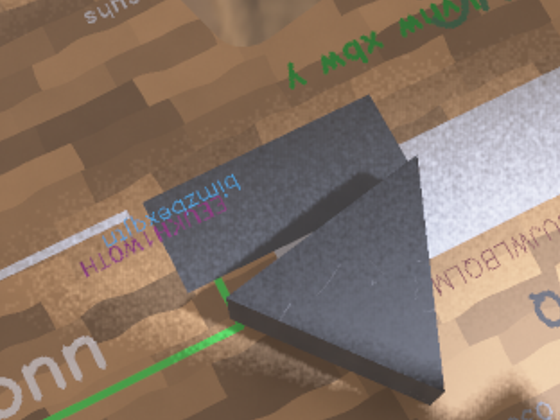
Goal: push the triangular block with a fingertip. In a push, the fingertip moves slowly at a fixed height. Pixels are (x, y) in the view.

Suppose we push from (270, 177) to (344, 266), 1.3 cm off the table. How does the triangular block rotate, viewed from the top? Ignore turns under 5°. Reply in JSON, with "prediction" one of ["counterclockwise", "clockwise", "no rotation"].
{"prediction": "no rotation"}
